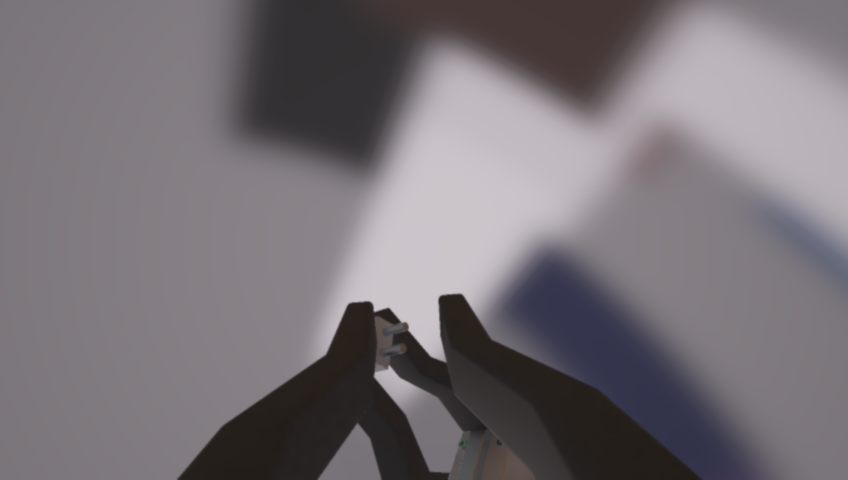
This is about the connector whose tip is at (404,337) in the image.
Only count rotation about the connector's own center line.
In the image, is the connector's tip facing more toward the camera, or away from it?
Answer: toward
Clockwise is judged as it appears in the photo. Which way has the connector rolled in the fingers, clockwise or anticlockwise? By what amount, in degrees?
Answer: anticlockwise, 24°
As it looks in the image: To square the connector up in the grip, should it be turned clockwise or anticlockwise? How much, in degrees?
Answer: clockwise, 24°
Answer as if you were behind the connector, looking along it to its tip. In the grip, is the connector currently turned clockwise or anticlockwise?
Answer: clockwise
